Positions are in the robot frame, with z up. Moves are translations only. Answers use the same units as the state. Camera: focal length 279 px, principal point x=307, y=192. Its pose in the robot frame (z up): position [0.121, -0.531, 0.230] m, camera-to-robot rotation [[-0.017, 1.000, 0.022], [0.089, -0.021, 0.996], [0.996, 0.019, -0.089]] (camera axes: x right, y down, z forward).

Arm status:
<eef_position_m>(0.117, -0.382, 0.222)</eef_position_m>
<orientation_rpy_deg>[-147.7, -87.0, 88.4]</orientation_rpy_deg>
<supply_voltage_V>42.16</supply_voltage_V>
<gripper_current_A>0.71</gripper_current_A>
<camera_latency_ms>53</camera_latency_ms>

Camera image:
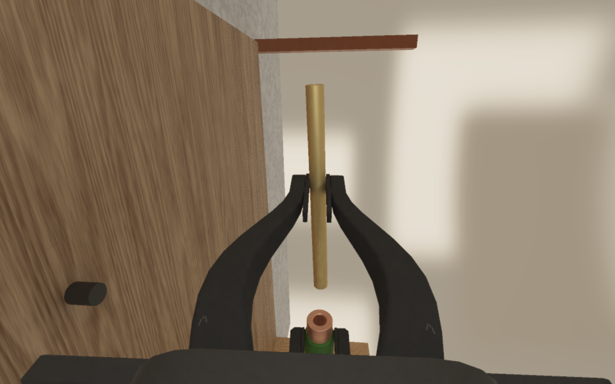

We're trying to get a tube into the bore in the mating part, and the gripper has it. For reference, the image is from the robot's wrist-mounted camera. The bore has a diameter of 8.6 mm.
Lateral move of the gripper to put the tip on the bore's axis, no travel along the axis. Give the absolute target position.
(0.118, -0.384, 0.222)
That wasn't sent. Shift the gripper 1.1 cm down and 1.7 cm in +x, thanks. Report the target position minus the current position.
(0.017, 0.000, -0.011)
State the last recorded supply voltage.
42.16 V
